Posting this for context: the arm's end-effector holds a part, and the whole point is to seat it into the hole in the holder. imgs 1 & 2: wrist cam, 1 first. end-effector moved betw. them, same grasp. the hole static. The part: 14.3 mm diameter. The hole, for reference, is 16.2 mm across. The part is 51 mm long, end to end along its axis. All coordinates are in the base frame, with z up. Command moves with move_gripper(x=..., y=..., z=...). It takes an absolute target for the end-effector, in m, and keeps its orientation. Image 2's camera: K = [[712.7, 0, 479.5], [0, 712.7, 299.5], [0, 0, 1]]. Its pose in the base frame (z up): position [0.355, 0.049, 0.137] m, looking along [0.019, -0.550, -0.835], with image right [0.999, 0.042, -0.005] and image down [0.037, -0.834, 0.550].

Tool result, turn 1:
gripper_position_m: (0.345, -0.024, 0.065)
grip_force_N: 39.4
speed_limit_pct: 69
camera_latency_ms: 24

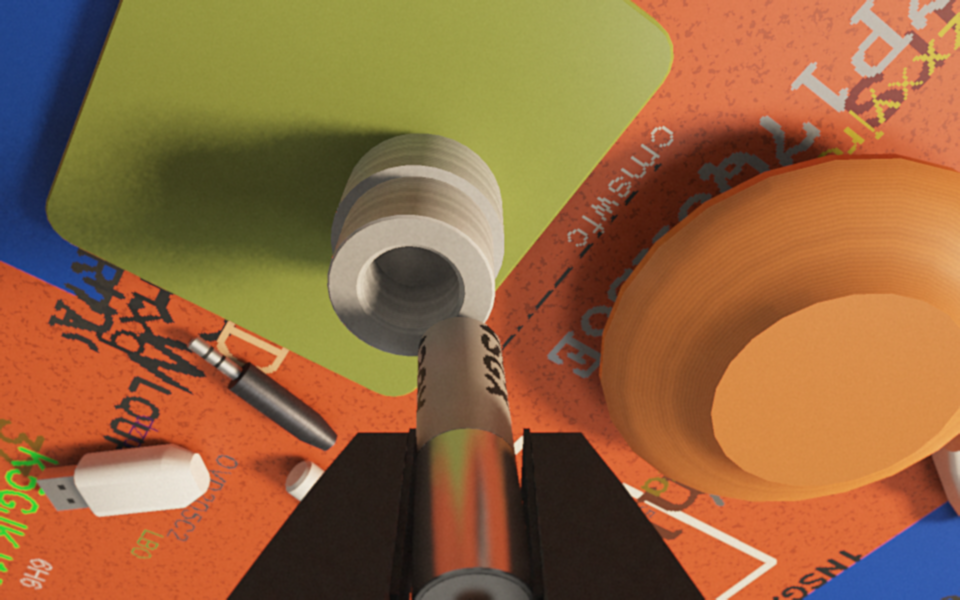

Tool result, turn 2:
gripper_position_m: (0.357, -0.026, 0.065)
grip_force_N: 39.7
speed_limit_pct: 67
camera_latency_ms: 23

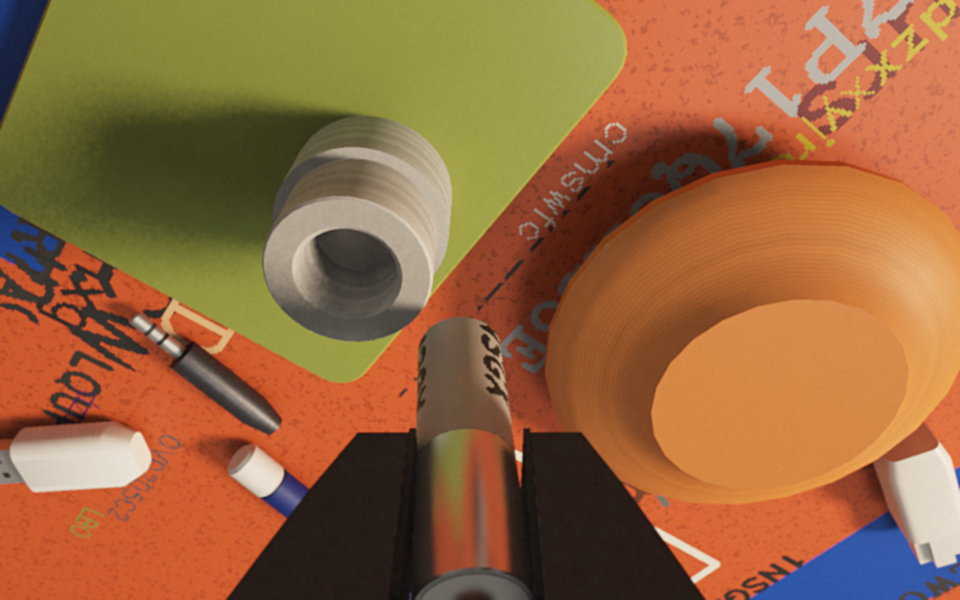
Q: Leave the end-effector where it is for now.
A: move_gripper(x=0.357, y=-0.026, z=0.065)
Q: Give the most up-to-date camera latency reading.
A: 23 ms
